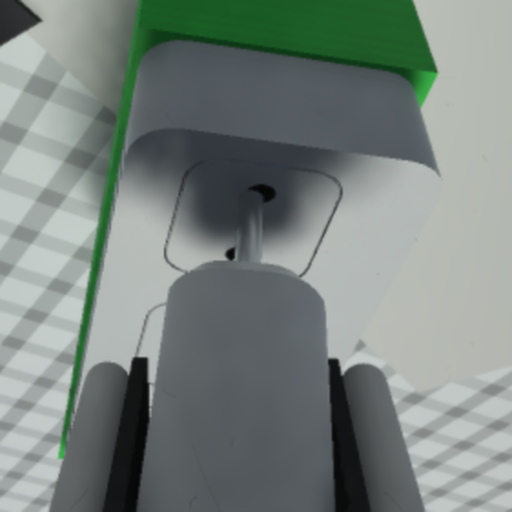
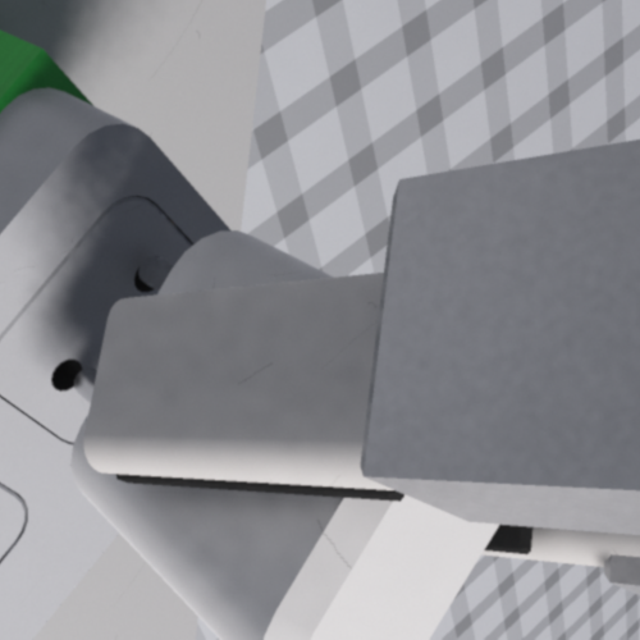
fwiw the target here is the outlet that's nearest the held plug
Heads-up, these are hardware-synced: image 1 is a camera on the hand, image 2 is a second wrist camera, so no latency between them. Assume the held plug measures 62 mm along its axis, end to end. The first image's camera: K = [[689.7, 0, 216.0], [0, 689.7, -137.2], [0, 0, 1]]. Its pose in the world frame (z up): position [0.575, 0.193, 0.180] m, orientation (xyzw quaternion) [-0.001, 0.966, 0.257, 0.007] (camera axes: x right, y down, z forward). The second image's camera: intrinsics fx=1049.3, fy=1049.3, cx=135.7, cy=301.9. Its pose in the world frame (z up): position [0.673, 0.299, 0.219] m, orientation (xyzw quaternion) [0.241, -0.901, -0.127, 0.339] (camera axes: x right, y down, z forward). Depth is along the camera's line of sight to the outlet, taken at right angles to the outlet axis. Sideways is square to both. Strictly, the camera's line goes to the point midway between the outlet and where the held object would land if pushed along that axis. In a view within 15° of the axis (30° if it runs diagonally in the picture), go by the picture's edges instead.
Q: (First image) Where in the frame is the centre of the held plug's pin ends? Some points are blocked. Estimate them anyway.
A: (250, 229)

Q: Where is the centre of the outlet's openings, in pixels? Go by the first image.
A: (249, 225)

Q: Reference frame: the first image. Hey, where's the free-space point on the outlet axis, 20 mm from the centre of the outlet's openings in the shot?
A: (253, 344)

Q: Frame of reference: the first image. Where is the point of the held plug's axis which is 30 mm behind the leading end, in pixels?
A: (241, 425)

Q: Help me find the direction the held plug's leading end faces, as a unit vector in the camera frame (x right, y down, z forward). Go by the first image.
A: [0.09, -0.48, 0.87]

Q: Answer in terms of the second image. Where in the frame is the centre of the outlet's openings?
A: (108, 325)

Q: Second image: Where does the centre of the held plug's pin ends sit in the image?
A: (117, 324)

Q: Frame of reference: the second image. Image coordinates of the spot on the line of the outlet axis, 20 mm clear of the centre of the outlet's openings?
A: (187, 386)

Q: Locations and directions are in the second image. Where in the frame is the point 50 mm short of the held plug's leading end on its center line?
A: (342, 491)

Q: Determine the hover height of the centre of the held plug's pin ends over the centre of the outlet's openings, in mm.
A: 1 mm

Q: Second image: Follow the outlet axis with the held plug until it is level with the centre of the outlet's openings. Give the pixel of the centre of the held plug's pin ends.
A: (112, 320)

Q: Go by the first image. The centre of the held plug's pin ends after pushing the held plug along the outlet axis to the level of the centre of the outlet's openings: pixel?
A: (250, 222)

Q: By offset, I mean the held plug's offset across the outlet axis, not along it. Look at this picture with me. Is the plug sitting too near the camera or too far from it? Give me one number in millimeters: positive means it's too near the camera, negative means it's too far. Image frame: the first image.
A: +1 mm

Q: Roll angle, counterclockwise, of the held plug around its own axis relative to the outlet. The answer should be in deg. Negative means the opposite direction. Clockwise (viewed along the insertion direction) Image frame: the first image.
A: 12

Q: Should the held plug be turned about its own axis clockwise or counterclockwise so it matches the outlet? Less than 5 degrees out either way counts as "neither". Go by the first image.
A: clockwise

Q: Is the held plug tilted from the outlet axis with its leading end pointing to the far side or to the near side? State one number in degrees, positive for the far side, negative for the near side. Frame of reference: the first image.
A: 1

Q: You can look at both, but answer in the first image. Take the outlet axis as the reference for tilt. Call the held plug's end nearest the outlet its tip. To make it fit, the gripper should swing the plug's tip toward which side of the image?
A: Left

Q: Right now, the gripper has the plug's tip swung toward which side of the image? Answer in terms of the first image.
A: Right
